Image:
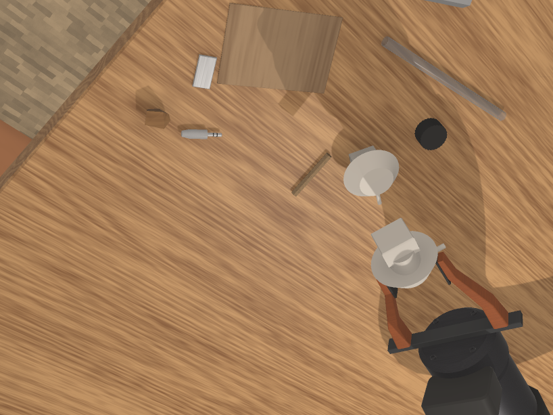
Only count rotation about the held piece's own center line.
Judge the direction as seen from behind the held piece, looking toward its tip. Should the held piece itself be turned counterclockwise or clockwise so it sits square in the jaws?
counterclockwise
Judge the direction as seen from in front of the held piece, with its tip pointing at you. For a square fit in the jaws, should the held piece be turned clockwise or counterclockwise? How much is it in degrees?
clockwise, 25 degrees
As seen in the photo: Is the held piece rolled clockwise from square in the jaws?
no
